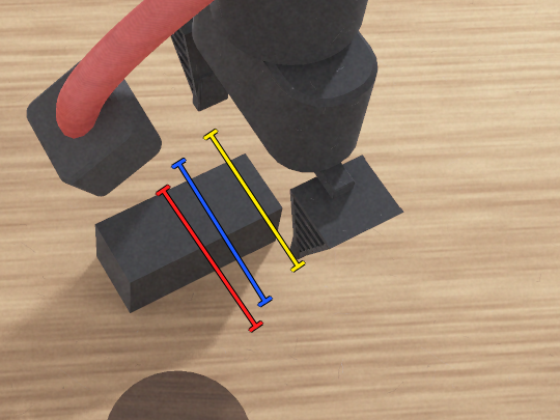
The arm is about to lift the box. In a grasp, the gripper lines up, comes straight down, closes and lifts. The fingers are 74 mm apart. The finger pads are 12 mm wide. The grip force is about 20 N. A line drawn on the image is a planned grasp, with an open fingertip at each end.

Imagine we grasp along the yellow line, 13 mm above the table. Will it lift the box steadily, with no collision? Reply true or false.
true
